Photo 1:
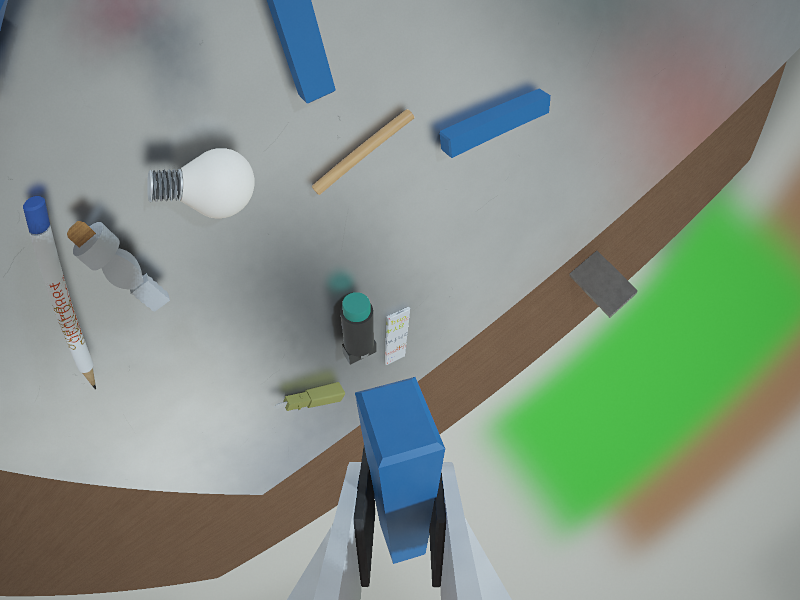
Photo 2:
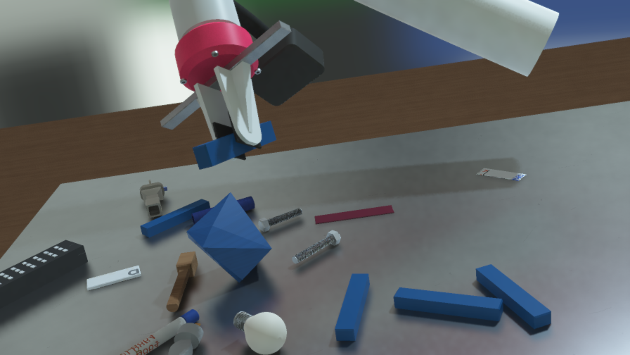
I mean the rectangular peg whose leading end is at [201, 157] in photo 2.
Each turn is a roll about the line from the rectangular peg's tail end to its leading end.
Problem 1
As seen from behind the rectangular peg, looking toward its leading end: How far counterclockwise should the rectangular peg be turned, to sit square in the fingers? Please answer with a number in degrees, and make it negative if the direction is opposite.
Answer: -18.1
